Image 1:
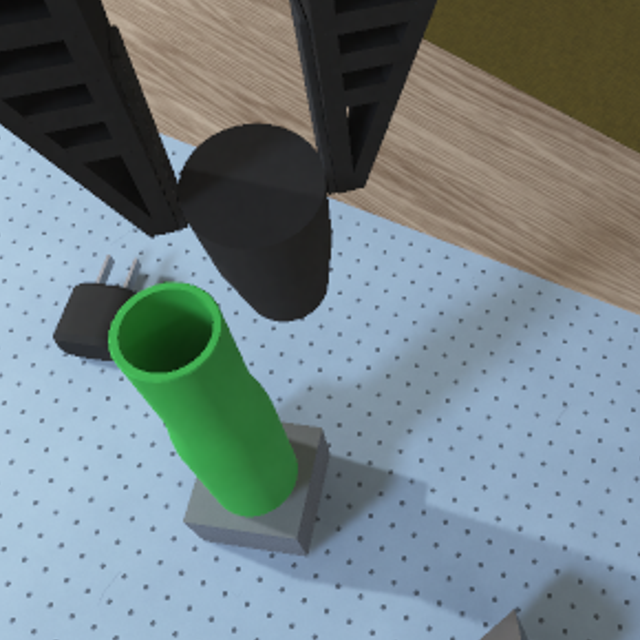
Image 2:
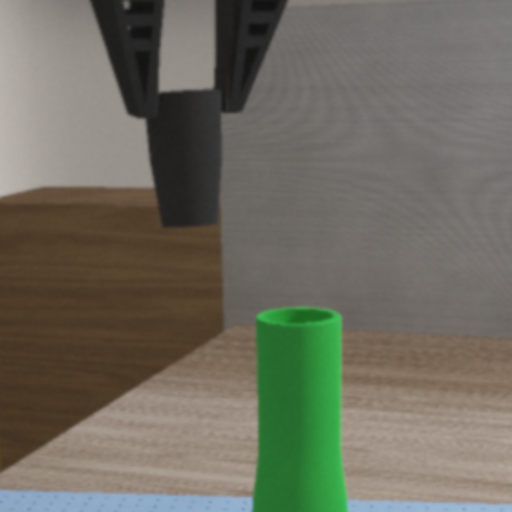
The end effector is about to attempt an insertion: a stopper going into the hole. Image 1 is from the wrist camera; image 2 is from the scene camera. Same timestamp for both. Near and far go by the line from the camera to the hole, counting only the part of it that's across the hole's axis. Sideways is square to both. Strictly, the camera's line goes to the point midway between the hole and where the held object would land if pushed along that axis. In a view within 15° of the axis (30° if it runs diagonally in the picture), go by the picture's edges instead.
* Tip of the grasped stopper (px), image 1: [286, 283]
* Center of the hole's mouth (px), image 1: [165, 329]
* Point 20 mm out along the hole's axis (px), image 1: [140, 288]
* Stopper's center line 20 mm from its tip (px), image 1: [271, 238]
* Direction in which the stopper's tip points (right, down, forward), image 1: [-0.06, 0.42, 0.90]
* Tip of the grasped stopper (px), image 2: [190, 225]
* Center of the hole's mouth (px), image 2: [298, 315]
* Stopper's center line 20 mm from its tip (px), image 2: [185, 157]
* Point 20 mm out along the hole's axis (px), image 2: [297, 251]
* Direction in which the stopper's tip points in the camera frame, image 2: [0.06, 0.98, 0.20]
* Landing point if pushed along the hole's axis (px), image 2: [193, 322]
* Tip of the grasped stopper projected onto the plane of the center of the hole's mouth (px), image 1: [304, 344]
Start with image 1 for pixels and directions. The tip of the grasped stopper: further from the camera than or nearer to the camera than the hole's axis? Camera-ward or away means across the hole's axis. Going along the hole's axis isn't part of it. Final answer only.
Nearer
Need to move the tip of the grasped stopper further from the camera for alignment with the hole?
Yes
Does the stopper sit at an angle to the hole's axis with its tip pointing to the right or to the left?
Right
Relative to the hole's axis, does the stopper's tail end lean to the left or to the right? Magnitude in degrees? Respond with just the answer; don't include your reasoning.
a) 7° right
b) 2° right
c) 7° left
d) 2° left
d
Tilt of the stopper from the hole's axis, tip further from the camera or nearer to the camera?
Further
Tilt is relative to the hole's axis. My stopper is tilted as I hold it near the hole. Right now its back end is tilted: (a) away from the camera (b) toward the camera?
b
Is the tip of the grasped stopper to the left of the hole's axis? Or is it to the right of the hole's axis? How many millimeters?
Right, 27.1 mm
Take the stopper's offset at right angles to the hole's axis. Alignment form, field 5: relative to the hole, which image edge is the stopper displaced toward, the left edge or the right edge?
Right edge
